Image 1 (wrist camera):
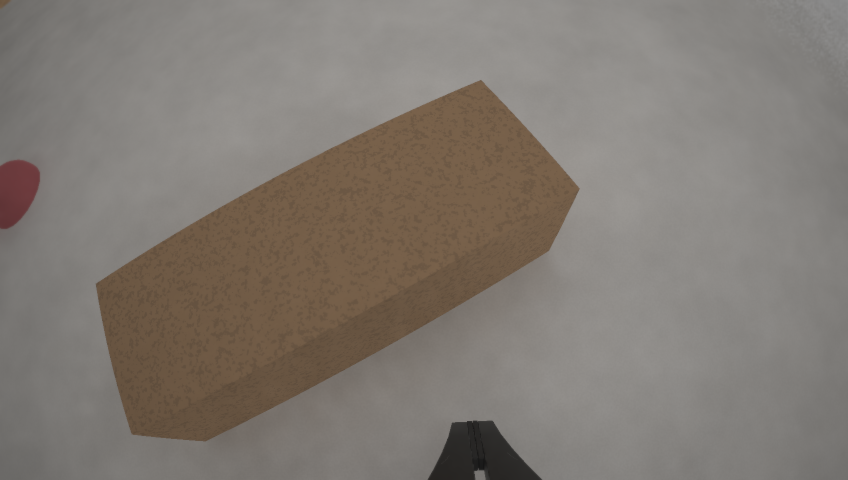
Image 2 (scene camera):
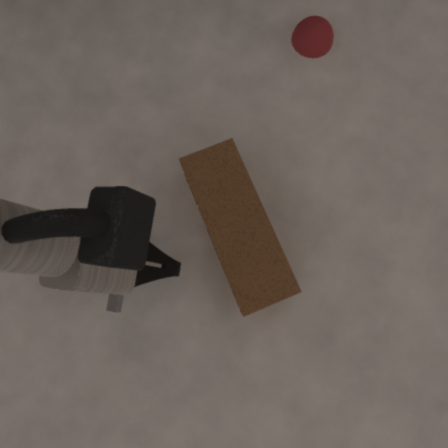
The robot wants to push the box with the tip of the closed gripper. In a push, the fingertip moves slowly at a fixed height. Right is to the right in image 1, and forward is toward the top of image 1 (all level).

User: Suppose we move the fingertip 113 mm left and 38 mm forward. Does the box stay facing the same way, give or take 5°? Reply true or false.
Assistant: false
